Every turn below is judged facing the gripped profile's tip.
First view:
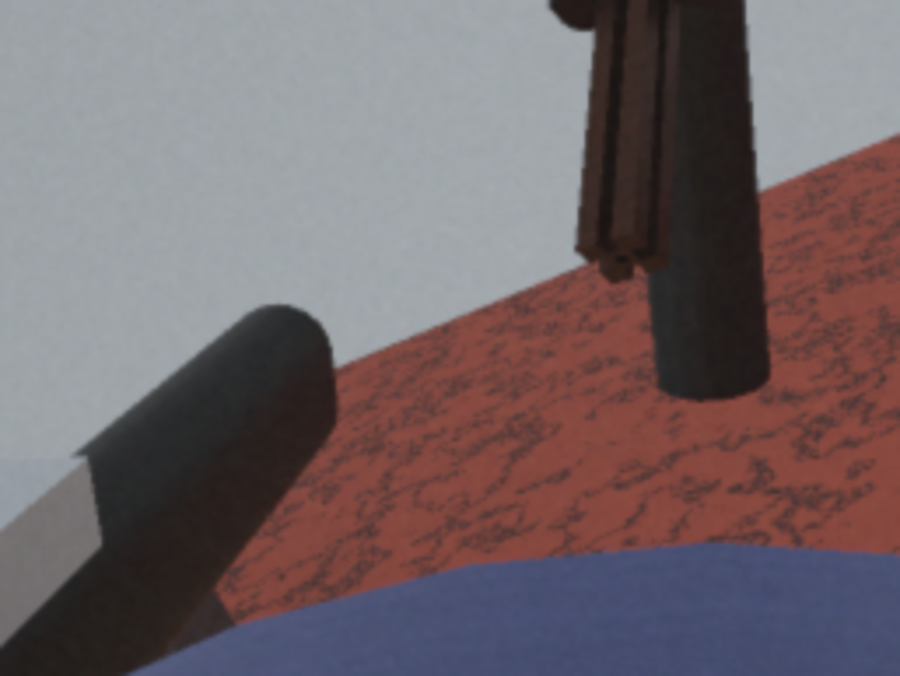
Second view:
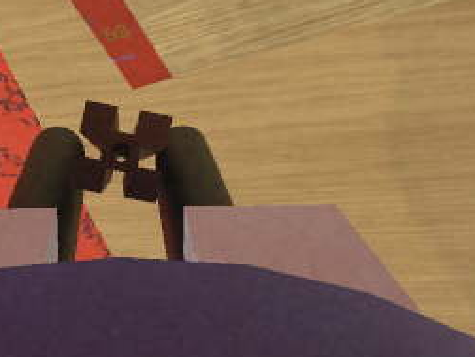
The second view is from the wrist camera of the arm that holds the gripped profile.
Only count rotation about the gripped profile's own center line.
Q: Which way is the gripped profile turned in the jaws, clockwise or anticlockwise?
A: anticlockwise
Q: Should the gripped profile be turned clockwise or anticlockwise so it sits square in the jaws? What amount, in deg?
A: 11° clockwise
